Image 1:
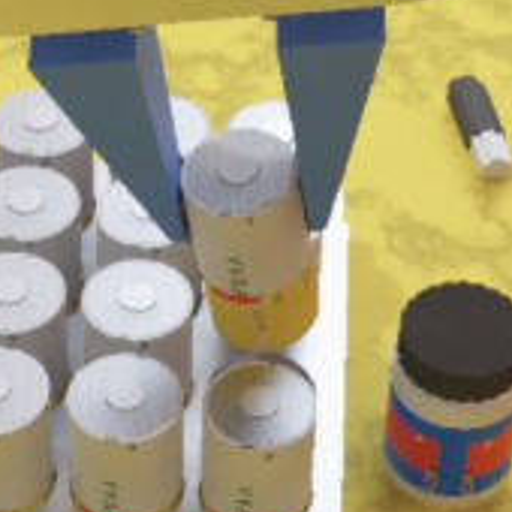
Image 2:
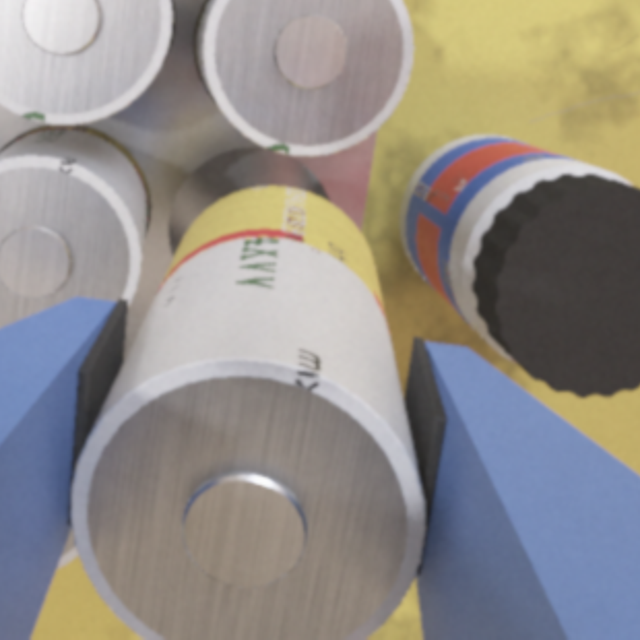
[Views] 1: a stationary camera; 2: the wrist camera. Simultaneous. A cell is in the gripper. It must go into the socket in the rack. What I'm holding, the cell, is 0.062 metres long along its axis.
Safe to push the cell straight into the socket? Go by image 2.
Not yet. Tilt the cell's rear end 9° right and 4° up in the image, pivoting on its tip. Then push it straight in.

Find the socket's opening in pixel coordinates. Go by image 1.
[262, 393]

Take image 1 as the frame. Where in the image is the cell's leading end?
[266, 308]

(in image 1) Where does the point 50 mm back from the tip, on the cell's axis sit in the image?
[244, 197]

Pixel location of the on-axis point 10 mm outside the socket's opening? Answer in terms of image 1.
[263, 372]

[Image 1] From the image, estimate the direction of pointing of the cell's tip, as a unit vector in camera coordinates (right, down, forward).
[0.12, 0.68, 0.72]

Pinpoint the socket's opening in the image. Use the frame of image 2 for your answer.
[252, 229]

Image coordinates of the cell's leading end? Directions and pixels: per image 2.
[273, 284]

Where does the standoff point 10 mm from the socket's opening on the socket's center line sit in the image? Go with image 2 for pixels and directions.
[256, 241]

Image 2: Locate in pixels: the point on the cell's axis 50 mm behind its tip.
[253, 458]

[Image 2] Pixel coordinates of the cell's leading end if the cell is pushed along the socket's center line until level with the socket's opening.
[252, 228]

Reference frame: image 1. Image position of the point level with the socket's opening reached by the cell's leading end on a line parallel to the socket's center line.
[262, 393]
